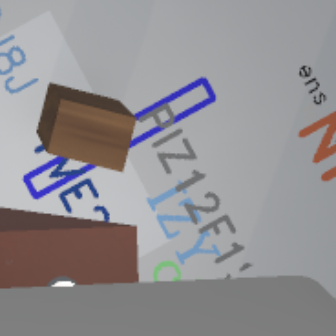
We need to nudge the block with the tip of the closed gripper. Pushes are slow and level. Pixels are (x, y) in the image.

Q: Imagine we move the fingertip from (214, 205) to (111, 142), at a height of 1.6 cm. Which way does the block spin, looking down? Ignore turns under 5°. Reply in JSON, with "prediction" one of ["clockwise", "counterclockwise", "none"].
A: {"prediction": "none"}
